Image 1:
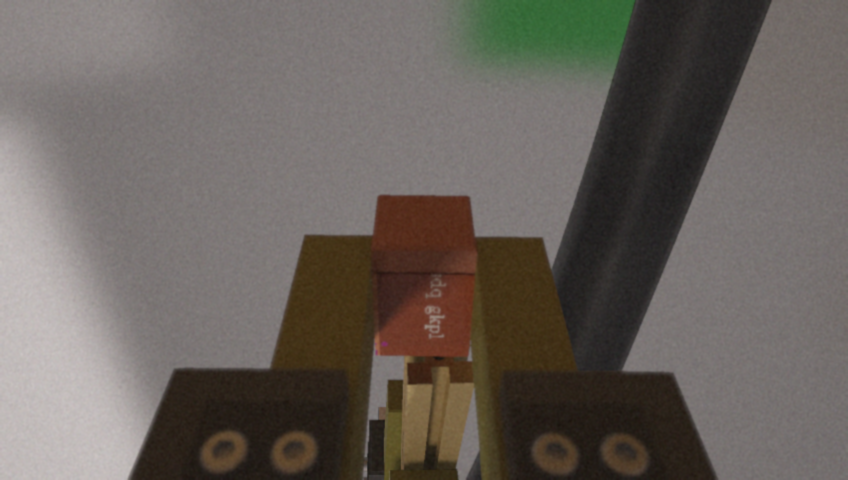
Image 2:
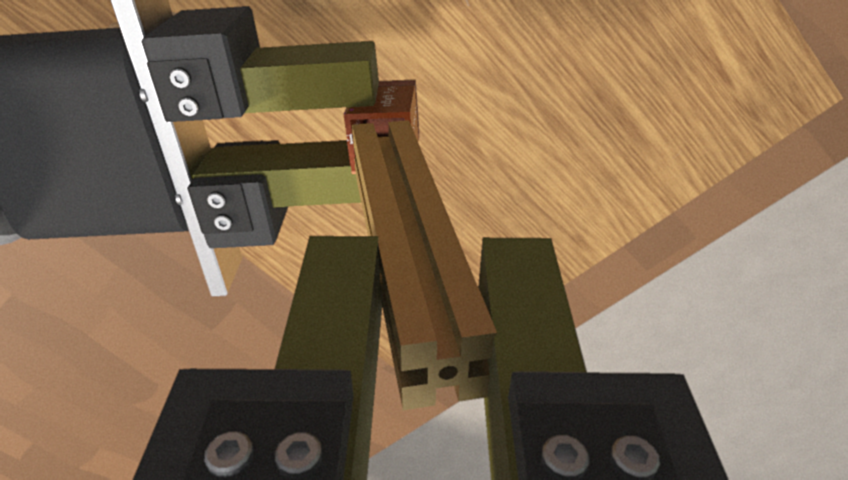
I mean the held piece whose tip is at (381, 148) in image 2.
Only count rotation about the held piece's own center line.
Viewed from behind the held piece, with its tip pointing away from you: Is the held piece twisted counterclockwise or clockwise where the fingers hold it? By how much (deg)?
0°
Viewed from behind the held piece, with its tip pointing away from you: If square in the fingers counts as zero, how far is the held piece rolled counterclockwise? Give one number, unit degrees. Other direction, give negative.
0
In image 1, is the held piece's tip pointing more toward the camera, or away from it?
Toward
